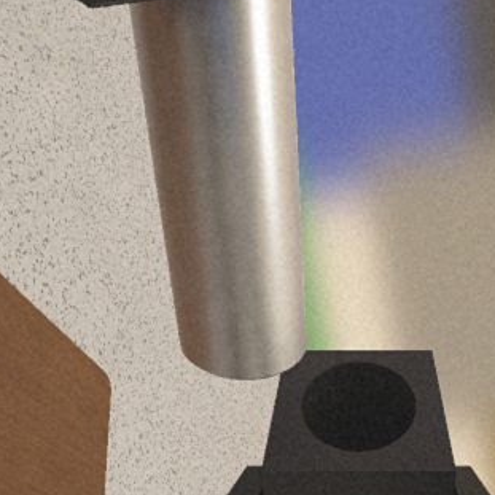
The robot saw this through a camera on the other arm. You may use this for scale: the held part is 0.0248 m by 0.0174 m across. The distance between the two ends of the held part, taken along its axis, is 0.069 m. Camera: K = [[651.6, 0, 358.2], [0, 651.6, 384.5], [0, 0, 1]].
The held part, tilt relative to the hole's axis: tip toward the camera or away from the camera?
Toward

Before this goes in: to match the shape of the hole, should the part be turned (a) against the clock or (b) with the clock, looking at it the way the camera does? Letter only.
b

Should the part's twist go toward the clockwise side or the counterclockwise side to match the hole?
clockwise
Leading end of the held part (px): [243, 342]
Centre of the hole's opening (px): [358, 401]
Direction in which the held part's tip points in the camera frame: [0.00, 0.87, 0.48]
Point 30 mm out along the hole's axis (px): [358, 207]
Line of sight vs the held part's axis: 65.2 degrees
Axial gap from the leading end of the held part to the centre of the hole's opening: 11.1 mm
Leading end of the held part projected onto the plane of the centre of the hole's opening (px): [250, 406]
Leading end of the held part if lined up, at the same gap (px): [358, 337]
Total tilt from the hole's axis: 2.6 degrees
